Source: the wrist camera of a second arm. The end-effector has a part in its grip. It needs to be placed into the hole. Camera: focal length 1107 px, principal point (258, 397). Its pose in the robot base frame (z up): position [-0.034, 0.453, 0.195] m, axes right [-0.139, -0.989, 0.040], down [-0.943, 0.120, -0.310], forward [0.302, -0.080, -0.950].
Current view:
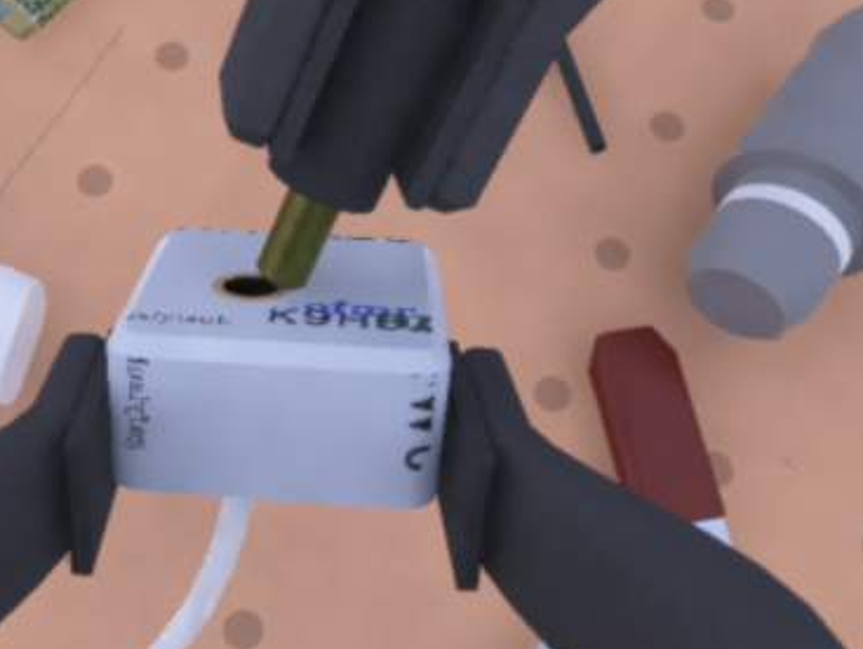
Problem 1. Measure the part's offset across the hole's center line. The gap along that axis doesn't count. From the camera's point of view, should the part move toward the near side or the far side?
Toward the far side.

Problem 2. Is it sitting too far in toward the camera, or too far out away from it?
Too far in toward the camera

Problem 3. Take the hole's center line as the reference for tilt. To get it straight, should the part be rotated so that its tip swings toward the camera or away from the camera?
Toward the camera

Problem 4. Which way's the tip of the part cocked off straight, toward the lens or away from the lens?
Away

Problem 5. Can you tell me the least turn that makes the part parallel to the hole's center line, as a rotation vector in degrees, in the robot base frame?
[-13, 8, 14]

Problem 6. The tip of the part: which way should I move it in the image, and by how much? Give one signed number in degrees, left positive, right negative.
-20°

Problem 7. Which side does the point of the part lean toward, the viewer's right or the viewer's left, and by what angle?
The viewer's left, 20°

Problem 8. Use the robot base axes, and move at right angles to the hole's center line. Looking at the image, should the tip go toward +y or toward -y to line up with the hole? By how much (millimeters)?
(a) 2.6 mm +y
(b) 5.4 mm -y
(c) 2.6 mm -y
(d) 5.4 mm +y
a

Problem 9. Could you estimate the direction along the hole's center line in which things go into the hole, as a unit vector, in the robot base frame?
[-0.69, 0.09, -0.72]

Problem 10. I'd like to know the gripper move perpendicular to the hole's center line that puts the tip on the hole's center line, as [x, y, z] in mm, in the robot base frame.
[1.2, 2.6, -0.9]
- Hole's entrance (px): (250, 286)
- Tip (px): (278, 279)
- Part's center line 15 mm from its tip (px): (339, 145)
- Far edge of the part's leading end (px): (279, 271)
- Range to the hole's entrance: 11.3 cm
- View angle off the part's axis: 66 deg
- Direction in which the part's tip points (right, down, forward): [-0.37, 0.78, 0.51]
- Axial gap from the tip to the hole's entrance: 1.3 mm
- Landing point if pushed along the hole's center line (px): (278, 291)
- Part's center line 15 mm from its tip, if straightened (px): (283, 130)
